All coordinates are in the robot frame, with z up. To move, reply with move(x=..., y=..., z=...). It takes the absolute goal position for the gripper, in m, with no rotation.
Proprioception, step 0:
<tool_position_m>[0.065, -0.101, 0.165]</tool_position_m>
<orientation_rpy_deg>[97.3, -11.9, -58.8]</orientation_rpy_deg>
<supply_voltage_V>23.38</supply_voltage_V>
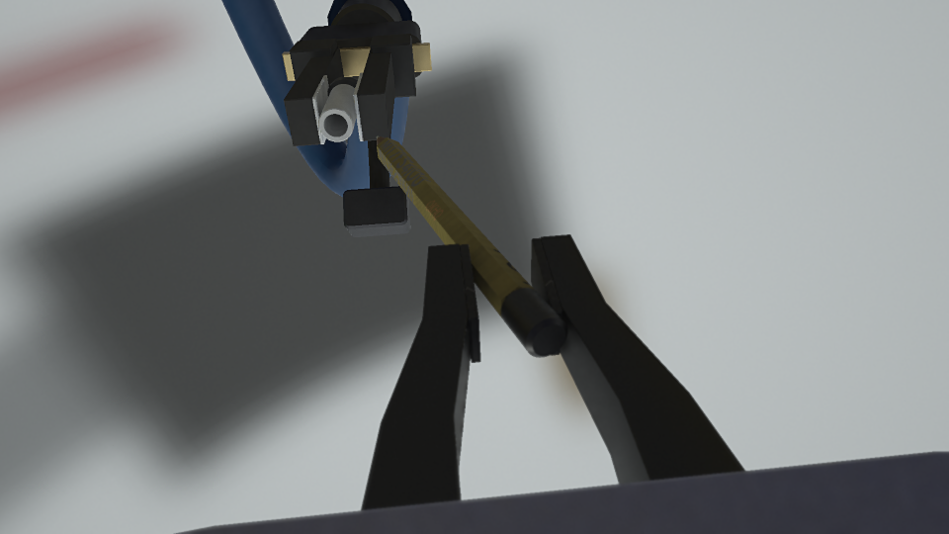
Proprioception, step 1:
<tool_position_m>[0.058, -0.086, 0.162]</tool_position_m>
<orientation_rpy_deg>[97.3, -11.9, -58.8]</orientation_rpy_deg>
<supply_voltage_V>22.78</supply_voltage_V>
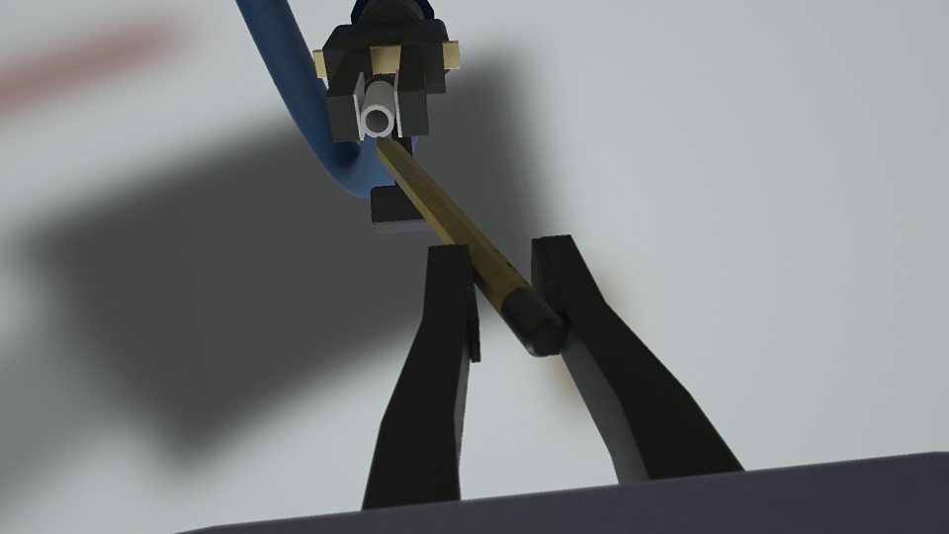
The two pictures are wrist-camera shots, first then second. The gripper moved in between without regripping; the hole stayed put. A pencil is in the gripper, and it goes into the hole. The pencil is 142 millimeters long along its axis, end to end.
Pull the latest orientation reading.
[97.3, -11.9, -58.8]
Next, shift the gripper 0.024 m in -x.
move(x=0.034, y=-0.086, z=0.162)
